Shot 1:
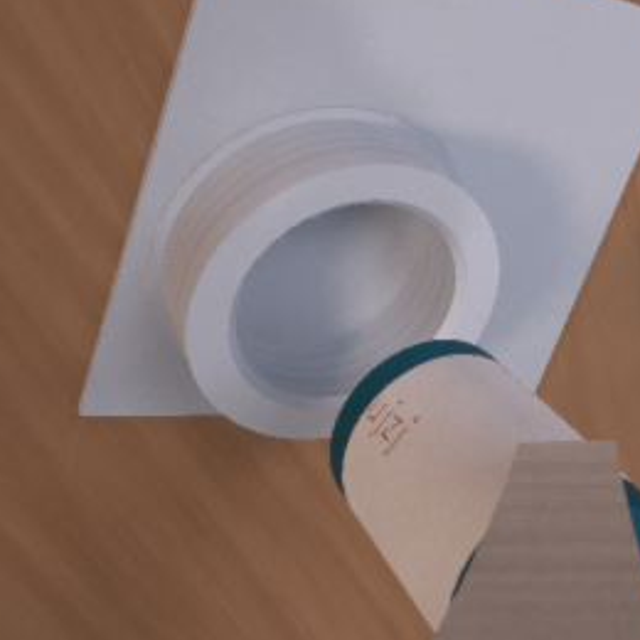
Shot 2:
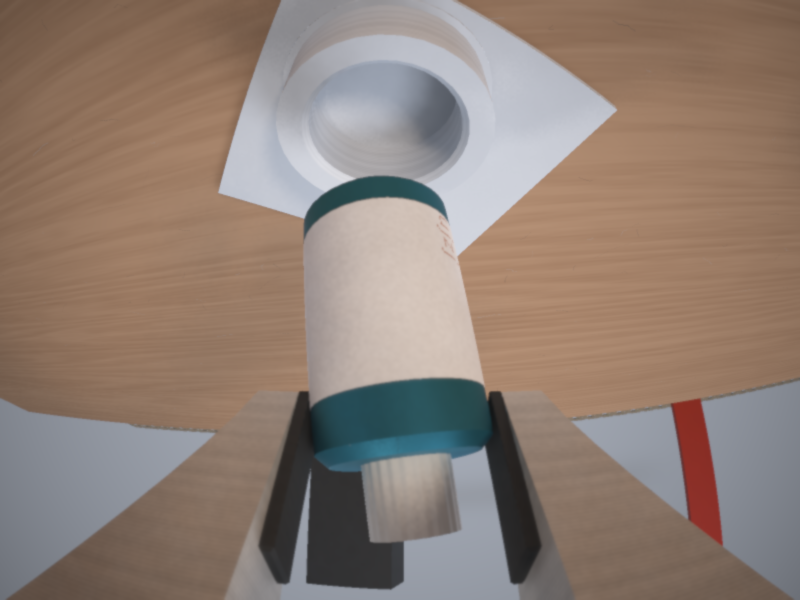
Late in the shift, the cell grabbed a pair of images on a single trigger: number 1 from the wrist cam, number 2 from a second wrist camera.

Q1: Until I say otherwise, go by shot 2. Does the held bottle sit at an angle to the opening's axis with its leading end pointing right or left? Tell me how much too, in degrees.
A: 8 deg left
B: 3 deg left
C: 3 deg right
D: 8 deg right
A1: A
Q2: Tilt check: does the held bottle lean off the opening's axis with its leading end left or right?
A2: left
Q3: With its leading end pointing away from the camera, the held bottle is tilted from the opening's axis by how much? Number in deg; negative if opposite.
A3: -3
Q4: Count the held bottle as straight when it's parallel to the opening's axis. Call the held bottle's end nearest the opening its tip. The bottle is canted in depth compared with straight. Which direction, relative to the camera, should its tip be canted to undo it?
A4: Away from the camera
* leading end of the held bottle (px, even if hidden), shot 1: x=417, y=421
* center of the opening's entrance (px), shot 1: x=355, y=309
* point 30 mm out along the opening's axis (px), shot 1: x=426, y=419
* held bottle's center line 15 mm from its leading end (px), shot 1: x=465, y=476
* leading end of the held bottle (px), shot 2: x=374, y=216
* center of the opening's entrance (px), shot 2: x=385, y=133
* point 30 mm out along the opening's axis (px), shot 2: x=381, y=225
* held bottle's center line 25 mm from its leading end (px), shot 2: x=389, y=332
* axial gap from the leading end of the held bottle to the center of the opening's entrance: 28.3 mm
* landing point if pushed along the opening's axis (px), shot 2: x=379, y=130
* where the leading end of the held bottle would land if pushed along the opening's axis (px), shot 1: x=352, y=317
